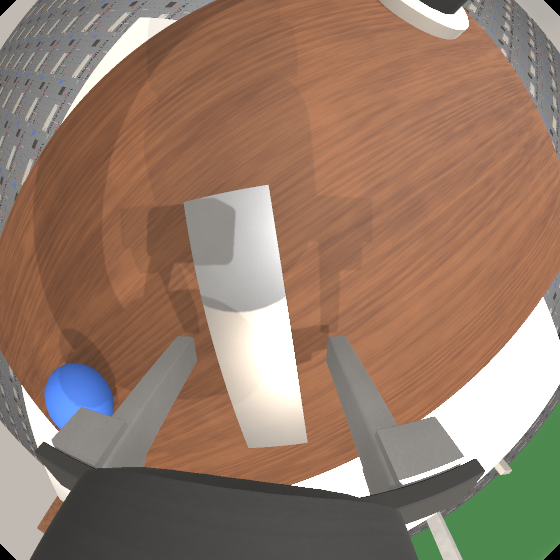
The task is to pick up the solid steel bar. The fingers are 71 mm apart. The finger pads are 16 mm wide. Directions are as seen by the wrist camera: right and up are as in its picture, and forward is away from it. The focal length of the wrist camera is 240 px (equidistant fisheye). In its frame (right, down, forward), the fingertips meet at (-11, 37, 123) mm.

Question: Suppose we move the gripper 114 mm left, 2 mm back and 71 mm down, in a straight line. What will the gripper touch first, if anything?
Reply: The ball

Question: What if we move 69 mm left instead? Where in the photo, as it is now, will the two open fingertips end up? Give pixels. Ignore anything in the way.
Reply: (103, 338) and (200, 346)

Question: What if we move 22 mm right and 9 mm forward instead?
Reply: (236, 346) and (358, 342)
